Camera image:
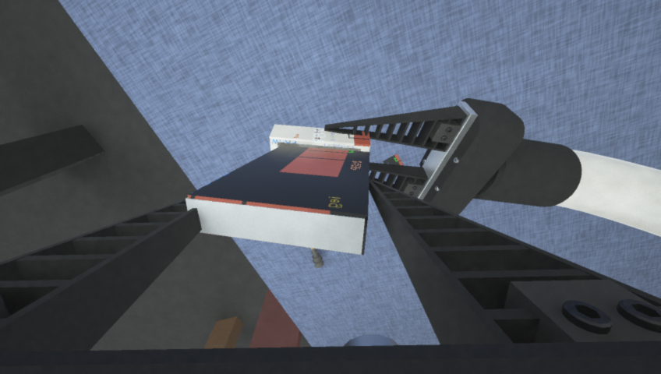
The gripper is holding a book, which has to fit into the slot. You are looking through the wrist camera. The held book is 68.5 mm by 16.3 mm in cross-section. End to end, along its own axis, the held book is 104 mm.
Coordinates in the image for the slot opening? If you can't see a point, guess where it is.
(318, 154)
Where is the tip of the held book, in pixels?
(323, 158)
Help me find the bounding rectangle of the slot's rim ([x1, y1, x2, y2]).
[277, 142, 361, 165]
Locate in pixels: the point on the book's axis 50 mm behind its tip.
(308, 179)
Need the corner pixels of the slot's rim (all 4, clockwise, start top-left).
(277, 142), (361, 149), (358, 165), (279, 159)
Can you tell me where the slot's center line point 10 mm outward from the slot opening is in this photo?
(317, 161)
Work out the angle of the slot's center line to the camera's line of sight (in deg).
37.1°
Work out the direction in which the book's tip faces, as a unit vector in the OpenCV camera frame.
[0.18, -0.33, 0.93]
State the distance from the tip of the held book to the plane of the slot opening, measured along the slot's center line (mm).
17 mm
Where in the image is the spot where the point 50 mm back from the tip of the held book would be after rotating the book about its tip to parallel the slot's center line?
(318, 208)
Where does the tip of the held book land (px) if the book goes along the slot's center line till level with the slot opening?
(325, 146)
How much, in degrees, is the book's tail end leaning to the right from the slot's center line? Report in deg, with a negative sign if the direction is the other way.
-9.5
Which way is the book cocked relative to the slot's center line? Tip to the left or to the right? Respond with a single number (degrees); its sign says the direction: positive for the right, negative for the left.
9.5
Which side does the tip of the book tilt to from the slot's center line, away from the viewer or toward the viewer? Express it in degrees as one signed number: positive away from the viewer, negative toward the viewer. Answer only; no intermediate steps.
22.8
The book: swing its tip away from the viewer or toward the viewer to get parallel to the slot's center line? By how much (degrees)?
Toward, 22.8°
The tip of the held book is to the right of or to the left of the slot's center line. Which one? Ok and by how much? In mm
Right, 4 mm
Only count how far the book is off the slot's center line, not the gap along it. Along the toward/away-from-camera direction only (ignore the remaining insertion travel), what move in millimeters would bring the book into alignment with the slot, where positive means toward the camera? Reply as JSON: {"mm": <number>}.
{"mm": -9}
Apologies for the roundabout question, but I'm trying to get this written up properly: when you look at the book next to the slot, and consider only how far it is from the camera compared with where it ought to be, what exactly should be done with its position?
Move it farther from the camera
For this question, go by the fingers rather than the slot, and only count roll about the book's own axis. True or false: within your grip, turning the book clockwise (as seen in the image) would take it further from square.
True
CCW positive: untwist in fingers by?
+3.5°
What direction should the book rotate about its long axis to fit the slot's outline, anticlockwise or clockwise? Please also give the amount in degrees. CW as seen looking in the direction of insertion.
Clockwise, 4.1°
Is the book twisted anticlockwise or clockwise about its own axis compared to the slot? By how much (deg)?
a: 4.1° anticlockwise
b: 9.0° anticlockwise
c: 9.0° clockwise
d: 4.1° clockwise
a
